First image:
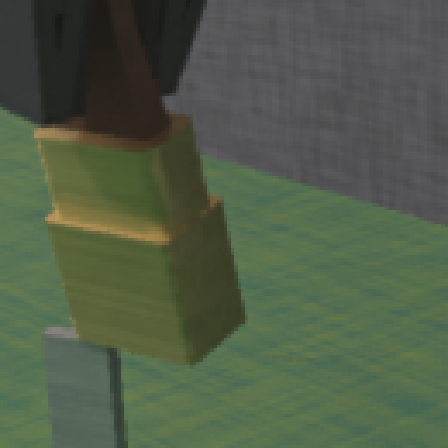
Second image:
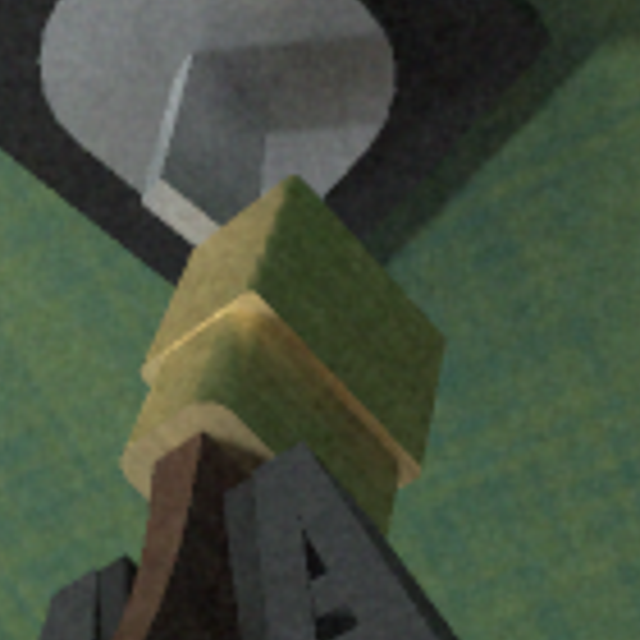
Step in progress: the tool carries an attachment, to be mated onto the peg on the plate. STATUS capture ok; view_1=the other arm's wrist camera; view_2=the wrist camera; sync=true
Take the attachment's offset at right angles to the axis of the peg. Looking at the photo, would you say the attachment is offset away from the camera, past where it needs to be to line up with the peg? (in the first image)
No

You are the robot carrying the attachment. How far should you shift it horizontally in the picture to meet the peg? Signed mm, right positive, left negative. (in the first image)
-10 mm

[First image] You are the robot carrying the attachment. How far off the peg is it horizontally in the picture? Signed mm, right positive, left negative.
+10 mm

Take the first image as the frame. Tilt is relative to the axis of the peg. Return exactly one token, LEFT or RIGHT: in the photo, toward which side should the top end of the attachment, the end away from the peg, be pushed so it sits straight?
RIGHT

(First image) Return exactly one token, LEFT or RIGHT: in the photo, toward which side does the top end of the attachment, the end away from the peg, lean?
LEFT

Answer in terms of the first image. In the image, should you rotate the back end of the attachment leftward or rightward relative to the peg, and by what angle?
Rightward, 8°

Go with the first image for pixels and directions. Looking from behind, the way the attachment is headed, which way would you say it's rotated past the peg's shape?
Clockwise.

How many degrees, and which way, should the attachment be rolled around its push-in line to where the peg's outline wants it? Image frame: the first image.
8° counterclockwise.

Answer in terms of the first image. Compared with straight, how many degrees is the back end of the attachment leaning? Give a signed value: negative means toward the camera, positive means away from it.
-10°

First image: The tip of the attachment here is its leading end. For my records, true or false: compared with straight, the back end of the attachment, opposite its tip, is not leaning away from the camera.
True

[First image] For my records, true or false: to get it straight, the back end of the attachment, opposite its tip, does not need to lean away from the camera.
False

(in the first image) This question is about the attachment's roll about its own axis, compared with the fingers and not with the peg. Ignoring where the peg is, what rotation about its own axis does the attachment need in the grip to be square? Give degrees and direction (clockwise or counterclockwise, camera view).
6° clockwise

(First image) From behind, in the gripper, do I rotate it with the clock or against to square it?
with
